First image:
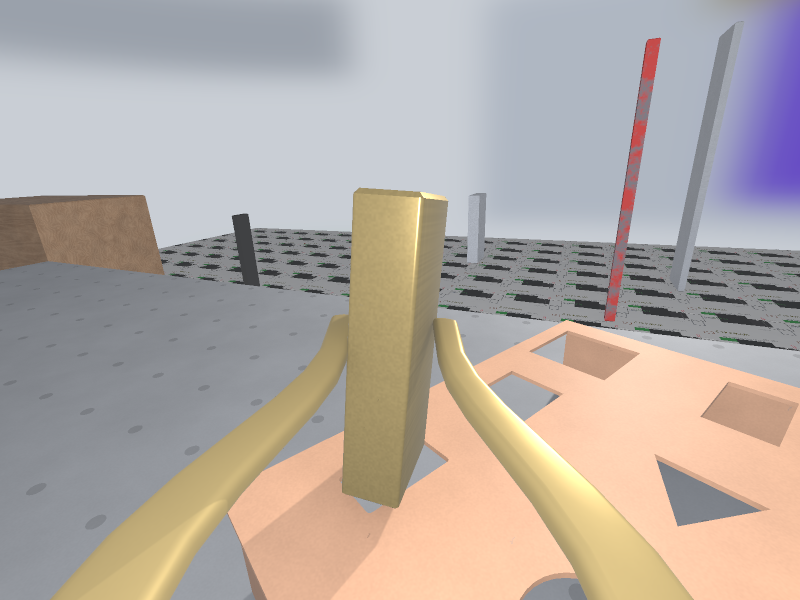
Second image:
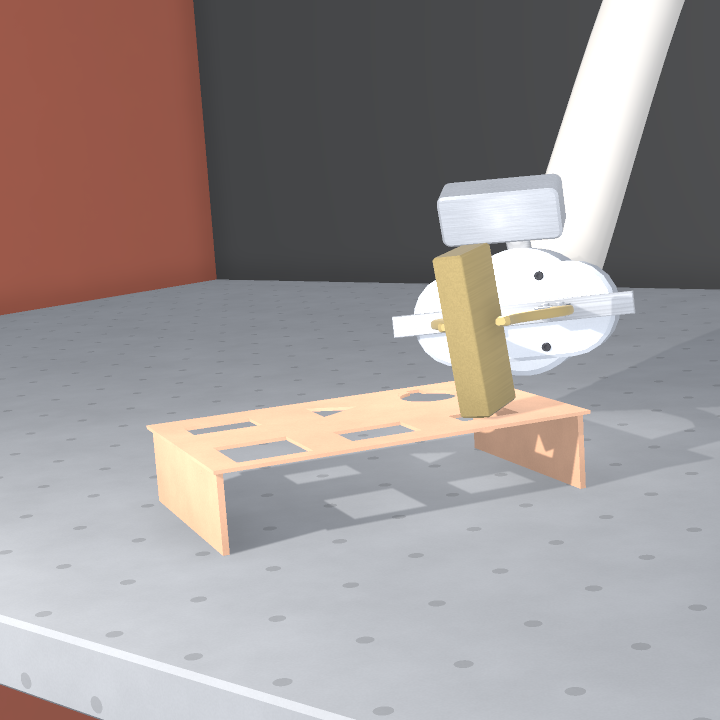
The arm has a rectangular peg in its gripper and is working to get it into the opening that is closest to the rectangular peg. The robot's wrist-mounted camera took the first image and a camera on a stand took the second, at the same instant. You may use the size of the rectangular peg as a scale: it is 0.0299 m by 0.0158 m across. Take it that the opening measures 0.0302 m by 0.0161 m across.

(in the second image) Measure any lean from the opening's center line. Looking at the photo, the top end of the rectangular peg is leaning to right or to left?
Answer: left
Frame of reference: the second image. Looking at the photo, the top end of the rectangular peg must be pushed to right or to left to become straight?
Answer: right
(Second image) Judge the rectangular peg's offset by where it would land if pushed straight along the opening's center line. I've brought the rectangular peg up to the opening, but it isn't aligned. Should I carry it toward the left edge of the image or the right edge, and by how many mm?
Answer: The left edge, 2.7 mm
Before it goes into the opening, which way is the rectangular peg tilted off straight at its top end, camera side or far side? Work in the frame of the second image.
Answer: Camera side
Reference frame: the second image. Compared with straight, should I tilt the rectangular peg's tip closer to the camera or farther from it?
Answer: Closer to the camera.
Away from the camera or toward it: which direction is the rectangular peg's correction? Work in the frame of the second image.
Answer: Toward the camera.
